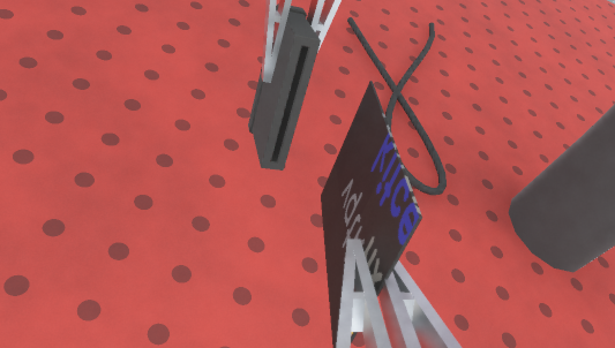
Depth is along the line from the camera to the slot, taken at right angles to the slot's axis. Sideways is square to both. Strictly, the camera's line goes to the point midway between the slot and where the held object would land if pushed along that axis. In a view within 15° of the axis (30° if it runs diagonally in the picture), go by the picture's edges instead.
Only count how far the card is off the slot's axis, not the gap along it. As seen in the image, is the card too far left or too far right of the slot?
Too far right
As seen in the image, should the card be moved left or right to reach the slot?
Left
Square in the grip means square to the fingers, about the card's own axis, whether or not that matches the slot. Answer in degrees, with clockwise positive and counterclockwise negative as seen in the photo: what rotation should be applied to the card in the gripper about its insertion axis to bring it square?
-18°
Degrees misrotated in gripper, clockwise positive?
+18°
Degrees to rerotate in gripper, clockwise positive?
-18°
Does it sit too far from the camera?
Yes.
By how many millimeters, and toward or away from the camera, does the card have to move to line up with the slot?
9 mm toward the camera.
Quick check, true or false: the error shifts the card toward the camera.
False
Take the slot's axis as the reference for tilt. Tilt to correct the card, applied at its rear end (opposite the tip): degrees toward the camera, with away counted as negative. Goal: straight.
-7°
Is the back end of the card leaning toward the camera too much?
Yes
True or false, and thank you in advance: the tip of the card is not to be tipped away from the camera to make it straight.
True
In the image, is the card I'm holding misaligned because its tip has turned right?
Yes
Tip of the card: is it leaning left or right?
Right.
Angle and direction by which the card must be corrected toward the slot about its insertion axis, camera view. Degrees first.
4° counterclockwise
